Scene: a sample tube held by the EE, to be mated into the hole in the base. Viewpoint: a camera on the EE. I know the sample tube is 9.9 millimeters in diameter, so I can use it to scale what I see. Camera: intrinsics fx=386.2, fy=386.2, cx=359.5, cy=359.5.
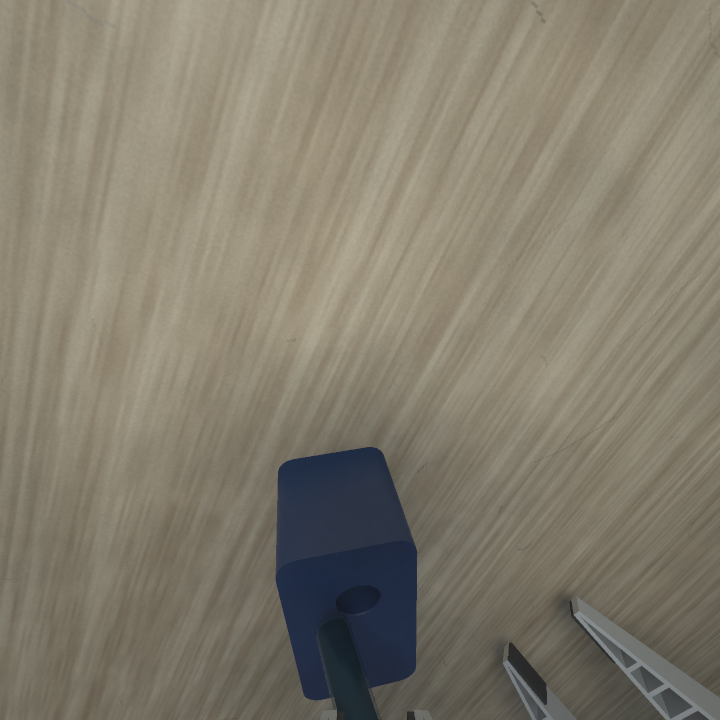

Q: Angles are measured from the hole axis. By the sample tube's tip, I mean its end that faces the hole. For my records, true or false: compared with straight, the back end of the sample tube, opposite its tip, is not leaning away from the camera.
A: False
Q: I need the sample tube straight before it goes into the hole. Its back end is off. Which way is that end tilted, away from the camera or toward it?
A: Away from the camera.
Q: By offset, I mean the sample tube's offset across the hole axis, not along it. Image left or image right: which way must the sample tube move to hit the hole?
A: Image right
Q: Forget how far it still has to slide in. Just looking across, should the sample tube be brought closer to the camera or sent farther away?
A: closer
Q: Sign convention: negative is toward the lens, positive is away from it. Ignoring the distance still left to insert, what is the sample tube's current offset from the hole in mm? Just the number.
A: 1.3
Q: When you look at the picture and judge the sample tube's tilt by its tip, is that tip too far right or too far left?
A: The tip is too far left.
